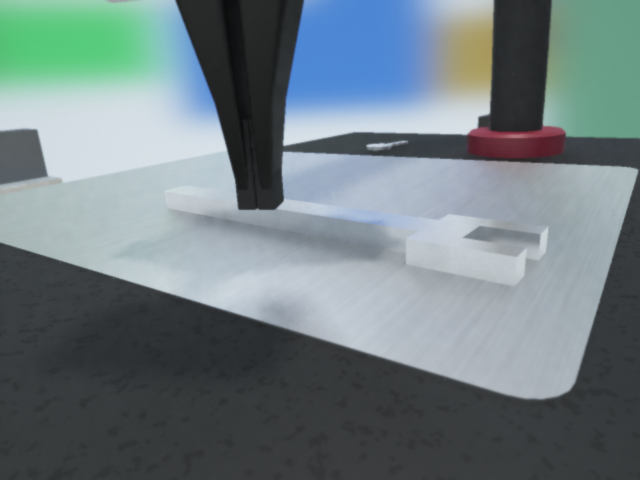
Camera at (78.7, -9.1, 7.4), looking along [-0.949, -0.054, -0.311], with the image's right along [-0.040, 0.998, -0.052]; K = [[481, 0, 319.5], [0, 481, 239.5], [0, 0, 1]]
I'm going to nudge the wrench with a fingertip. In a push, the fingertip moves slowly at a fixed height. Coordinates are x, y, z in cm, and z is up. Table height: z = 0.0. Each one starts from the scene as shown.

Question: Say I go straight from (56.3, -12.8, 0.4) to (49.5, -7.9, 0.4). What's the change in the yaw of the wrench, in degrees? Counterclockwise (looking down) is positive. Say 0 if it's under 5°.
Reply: -35

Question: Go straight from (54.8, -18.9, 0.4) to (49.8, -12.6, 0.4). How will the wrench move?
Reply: It slides, and turns clockwise by about 20° (seen from above).

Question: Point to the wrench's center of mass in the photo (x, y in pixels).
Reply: (322, 220)

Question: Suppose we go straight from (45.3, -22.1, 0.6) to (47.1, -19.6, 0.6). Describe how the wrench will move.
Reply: It slides along with almost no turn.

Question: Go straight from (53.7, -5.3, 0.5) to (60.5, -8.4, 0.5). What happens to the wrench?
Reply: It slides, and turns clockwise by about 25° (seen from above).

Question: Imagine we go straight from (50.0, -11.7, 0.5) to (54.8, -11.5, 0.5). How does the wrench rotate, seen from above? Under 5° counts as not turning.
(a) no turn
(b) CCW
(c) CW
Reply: b

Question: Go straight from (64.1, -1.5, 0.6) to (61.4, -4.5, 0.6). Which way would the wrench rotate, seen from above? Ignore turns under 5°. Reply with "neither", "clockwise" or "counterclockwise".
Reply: neither
